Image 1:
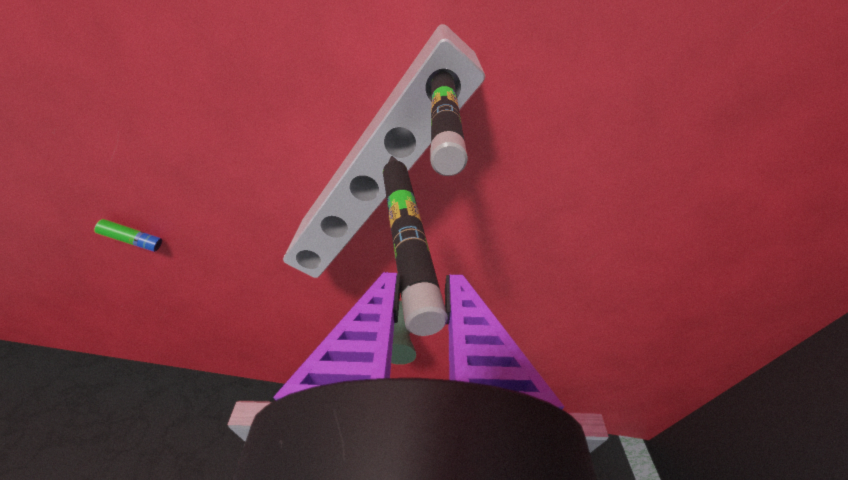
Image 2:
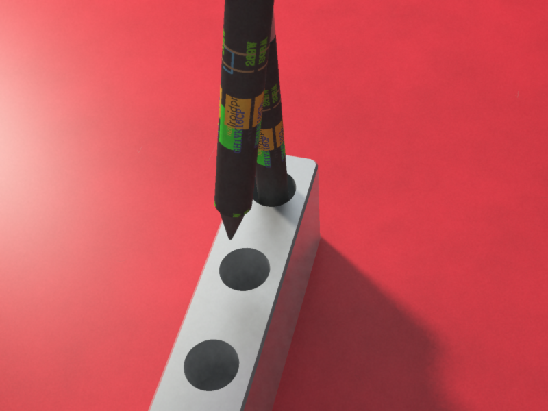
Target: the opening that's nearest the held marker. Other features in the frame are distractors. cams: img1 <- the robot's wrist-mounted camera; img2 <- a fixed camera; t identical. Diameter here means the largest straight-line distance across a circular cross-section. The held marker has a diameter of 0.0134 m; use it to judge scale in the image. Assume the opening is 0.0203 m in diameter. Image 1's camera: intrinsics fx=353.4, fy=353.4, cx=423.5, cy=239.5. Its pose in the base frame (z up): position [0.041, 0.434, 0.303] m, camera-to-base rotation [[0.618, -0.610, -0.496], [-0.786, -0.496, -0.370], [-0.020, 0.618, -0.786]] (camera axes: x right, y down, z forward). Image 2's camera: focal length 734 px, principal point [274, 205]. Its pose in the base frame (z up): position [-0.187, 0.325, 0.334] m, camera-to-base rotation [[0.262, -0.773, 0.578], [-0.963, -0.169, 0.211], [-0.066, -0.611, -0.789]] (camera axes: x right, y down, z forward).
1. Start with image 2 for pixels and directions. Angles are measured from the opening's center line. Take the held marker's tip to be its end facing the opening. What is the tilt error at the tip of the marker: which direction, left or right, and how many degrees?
Left, 10°

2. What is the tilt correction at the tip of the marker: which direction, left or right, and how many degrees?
Right, 10°

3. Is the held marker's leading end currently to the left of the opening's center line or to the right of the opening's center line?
Left

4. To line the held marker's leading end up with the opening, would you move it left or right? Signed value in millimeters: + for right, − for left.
+3.2

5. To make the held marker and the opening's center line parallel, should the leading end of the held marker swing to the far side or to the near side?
Far side

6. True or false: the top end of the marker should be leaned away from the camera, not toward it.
False
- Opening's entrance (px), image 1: [400, 142]
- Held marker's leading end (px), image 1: [391, 156]
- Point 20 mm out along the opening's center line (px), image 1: [397, 156]
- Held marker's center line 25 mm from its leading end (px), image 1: [396, 176]
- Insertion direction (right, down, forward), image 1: [0.02, -0.62, 0.79]
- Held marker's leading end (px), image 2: [230, 238]
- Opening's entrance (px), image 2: [244, 268]
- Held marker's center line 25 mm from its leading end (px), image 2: [234, 192]
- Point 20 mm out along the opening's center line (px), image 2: [239, 239]
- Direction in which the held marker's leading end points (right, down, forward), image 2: [-0.09, 0.67, 0.73]
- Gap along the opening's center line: 21.8 mm
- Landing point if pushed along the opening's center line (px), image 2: [236, 270]
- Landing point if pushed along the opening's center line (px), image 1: [395, 141]
